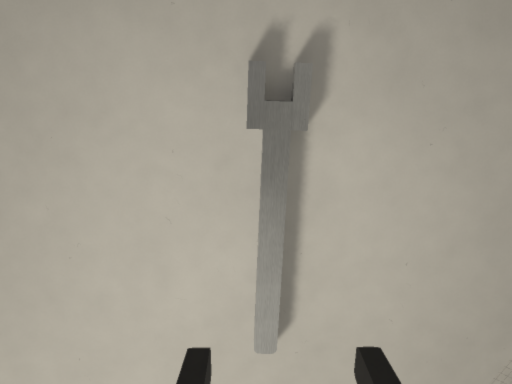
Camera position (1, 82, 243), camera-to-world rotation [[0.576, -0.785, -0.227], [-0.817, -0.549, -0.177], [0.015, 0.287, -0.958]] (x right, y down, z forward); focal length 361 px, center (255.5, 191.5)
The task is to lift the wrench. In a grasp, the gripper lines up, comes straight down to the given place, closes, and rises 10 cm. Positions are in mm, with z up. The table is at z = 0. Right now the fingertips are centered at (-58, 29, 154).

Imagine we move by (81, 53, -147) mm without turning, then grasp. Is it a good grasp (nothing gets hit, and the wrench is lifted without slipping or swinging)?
No.

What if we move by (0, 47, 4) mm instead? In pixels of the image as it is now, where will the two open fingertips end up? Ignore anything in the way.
(60, 289) and (224, 288)

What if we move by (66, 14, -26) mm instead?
(296, 137) and (430, 137)

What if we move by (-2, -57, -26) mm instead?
(335, 381) and (443, 381)
